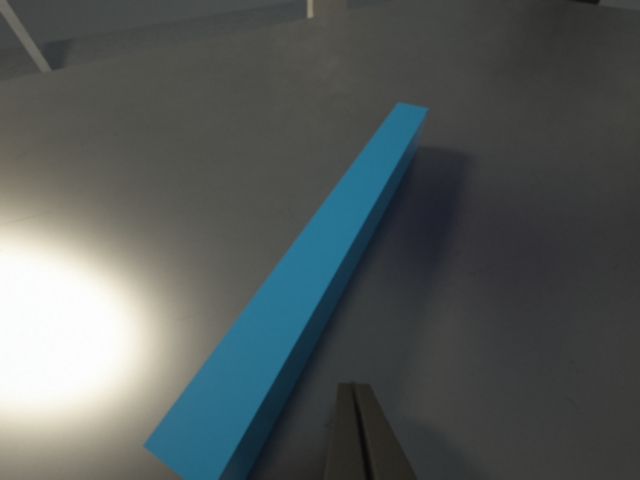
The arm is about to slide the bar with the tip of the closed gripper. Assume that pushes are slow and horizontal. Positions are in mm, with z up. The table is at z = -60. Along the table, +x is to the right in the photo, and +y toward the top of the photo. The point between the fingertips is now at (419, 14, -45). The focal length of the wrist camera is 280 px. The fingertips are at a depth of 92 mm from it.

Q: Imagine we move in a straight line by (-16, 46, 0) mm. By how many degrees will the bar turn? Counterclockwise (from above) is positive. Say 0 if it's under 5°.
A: -9

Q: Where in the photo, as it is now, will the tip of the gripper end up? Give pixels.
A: (308, 275)

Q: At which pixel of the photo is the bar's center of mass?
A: (349, 222)
